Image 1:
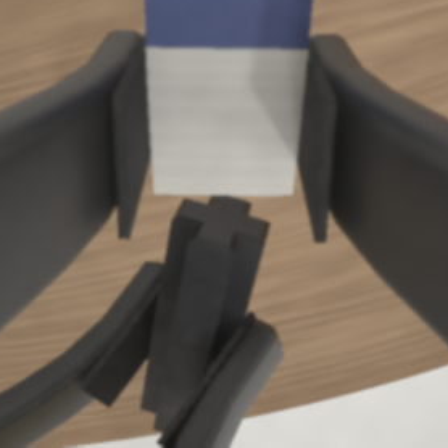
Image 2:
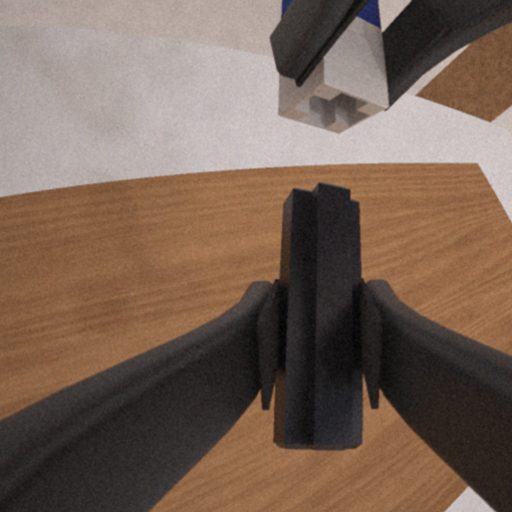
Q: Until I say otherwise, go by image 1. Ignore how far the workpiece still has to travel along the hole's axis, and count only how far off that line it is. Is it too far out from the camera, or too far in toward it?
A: Too far out from the camera, 6.4 mm.

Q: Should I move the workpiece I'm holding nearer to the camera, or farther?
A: I should move it nearer.

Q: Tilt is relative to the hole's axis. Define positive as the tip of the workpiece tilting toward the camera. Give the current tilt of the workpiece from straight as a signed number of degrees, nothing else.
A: -10

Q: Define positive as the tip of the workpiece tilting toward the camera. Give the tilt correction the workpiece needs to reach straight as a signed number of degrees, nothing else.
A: 10

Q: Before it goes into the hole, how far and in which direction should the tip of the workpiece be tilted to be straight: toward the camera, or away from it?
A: 10° toward the camera

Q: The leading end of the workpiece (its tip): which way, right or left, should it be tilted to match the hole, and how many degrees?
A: Left, 8°
